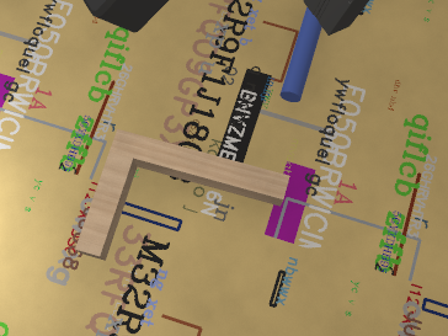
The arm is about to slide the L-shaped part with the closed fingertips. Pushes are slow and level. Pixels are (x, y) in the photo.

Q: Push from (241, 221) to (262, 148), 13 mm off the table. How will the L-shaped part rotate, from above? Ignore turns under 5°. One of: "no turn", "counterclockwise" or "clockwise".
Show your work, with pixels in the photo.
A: In the photo, it goes mostly up.
The center of mass is at (166, 181).
The push's line passes right of the center of mass.
Pushing up, right of the center of mass, turns it counterclockwise.
Answer: counterclockwise
